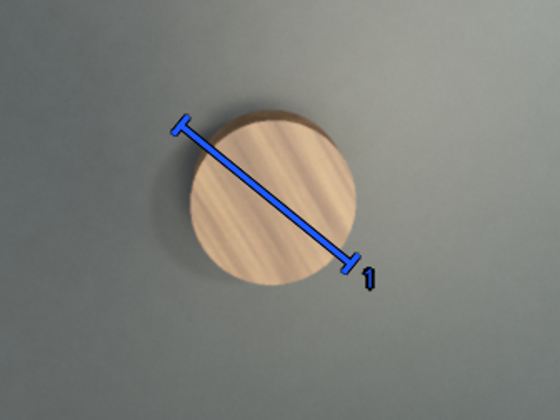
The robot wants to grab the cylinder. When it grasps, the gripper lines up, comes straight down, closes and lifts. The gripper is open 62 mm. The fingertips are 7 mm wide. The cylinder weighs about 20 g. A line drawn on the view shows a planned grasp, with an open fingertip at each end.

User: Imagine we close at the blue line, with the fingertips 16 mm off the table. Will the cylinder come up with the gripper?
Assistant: Yes
